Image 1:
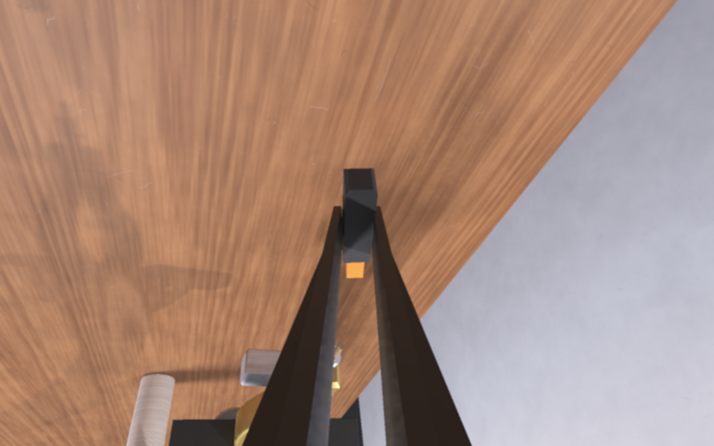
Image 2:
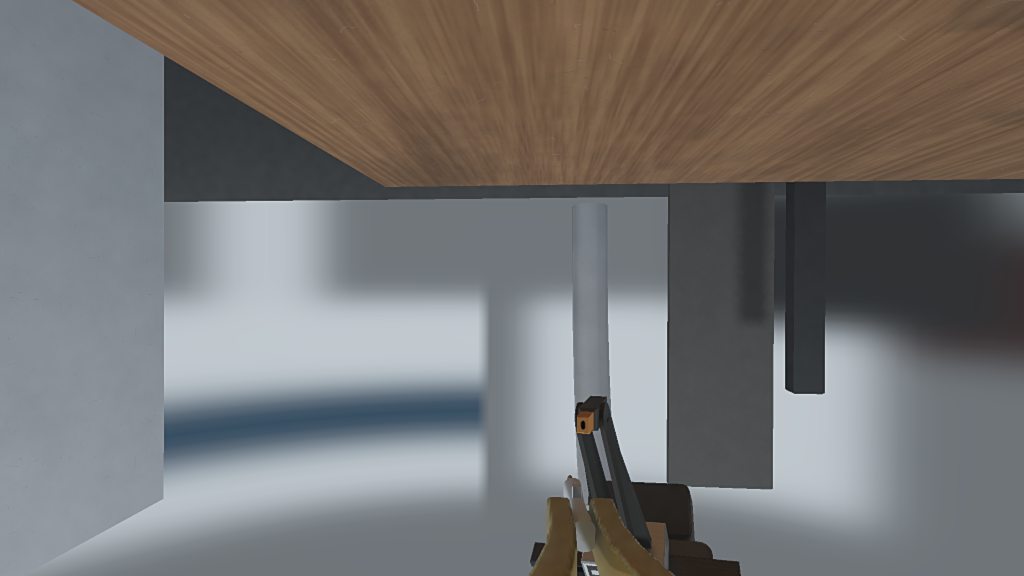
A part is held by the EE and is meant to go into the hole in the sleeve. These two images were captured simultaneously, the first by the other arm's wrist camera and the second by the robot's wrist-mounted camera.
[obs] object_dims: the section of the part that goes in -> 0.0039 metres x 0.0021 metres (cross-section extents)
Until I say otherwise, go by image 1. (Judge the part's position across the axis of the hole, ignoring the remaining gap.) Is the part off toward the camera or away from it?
toward

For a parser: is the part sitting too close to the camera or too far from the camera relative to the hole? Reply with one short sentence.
It is too close to the camera.

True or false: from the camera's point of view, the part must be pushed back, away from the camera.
True

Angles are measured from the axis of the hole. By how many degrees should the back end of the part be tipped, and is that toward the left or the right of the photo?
17°, toward the right.

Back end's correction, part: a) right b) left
a

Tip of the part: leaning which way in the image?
Right

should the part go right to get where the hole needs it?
yes
